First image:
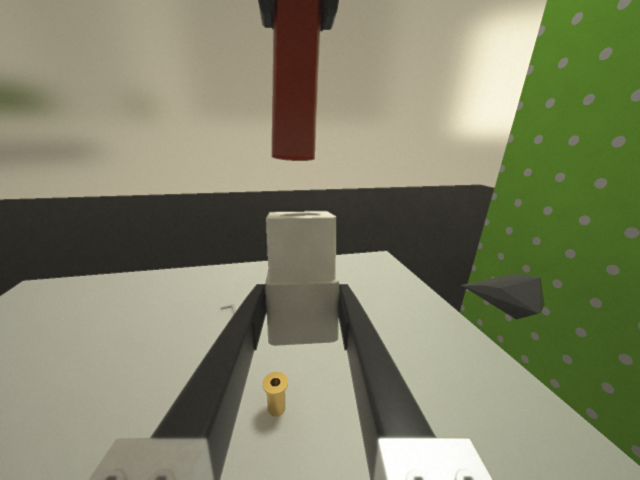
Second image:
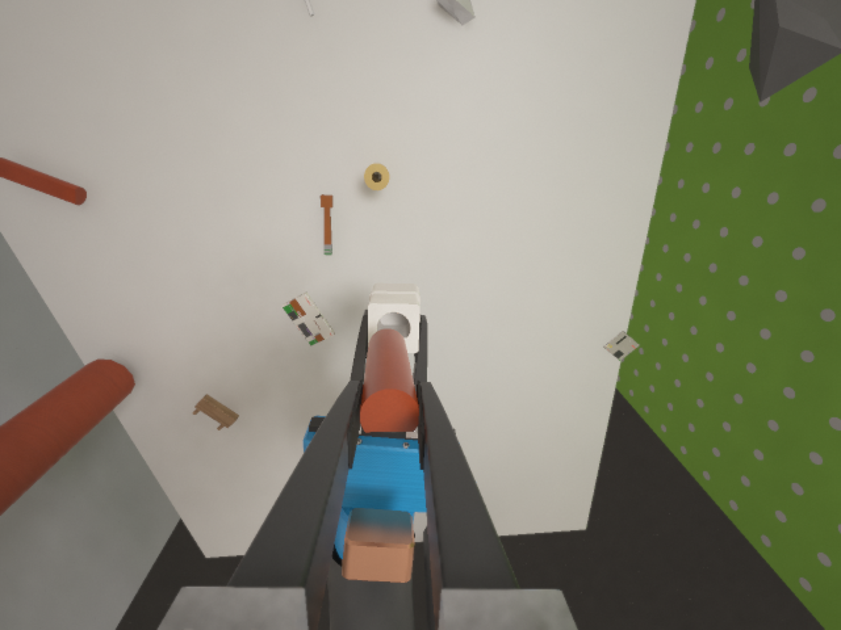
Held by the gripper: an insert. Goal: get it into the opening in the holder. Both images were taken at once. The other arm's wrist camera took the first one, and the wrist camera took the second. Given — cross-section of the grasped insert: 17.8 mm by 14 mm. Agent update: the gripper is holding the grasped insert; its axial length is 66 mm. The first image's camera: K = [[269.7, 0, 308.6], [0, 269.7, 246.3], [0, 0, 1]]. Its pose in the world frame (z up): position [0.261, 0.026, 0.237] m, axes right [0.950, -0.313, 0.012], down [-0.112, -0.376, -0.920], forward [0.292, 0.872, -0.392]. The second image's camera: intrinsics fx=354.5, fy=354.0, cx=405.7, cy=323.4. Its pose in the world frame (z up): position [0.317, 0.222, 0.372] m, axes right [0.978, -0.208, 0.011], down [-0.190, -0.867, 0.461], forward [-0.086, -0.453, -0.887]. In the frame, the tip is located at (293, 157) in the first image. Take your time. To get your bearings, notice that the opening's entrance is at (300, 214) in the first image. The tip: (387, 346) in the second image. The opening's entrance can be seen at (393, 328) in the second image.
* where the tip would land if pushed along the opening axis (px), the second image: (389, 331)

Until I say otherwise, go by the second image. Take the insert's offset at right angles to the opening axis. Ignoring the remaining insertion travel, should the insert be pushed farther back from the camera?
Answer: No.
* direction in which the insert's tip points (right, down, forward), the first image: [-0.04, 0.98, 0.17]

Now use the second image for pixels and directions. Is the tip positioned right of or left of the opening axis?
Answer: left

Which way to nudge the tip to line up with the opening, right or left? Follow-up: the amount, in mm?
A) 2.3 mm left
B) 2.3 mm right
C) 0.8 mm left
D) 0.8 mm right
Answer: B
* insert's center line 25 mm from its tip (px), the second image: (388, 365)
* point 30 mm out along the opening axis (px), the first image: (298, 141)

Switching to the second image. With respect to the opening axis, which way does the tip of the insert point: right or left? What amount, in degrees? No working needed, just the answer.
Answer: 3° left
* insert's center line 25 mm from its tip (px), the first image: (295, 91)
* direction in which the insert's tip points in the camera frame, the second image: [-0.06, -0.25, 0.97]

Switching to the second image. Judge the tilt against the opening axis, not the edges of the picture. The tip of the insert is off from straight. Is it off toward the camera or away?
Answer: away

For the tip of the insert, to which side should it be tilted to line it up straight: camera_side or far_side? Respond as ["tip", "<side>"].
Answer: ["tip", "camera_side"]
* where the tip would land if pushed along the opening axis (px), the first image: (294, 215)

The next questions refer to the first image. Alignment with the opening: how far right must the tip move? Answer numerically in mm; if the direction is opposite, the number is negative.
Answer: 2.4

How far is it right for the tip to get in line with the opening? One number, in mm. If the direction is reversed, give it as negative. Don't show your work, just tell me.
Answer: 2.4

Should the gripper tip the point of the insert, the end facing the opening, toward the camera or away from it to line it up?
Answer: Away from it

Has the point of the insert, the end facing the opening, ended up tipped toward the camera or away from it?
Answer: Toward the camera
